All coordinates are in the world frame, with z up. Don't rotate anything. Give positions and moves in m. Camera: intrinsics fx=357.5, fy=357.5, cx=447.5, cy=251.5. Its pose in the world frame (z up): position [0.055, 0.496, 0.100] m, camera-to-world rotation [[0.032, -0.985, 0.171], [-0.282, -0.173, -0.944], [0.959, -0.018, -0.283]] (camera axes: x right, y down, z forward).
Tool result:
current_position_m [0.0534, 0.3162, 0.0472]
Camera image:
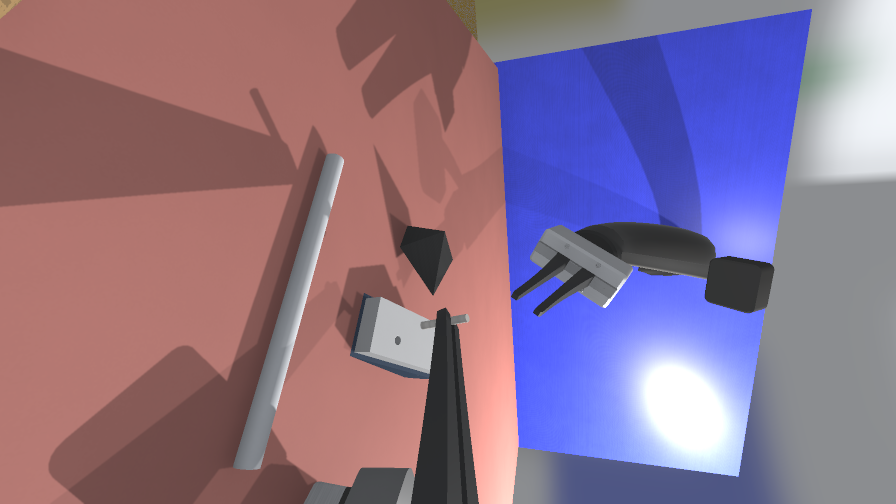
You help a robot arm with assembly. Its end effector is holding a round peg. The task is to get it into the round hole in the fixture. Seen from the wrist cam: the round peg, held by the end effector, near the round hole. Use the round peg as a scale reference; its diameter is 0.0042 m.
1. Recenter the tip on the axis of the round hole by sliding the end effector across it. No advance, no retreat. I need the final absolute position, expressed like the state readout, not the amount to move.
[0.0462, 0.3162, 0.0479]
